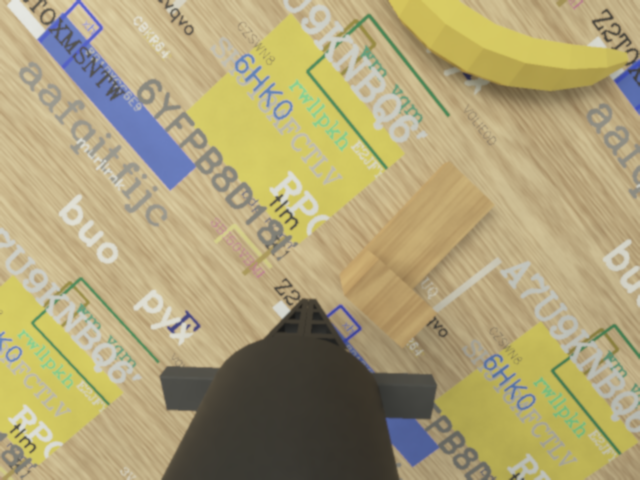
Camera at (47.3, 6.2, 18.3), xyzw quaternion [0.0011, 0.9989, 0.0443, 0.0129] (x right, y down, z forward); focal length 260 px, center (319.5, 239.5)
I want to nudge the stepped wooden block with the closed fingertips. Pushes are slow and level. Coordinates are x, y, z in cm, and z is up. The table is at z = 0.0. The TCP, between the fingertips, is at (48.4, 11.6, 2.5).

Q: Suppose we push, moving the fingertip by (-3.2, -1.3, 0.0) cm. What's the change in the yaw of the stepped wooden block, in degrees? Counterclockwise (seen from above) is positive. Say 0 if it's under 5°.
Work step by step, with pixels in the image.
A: The push goes from (308, 304) to (359, 284).
In the image, it goes mostly right.
The center of mass is at (397, 267).
The push's line passes through the center of mass.
Pushing right, through the center of mass, slides it with almost no turn.
Answer: 0
